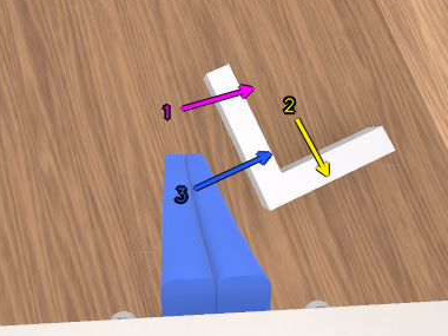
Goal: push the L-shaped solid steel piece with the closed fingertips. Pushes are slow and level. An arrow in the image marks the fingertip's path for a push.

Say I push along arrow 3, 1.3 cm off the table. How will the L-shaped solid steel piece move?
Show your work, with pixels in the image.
The push goes from (195, 188) to (269, 154).
In the image, it goes mostly right.
The center of mass is at (283, 146).
The push's line passes through the center of mass.
Pushing right, through the center of mass, slides it with almost no turn.
Answer: It slides along with almost no turn.
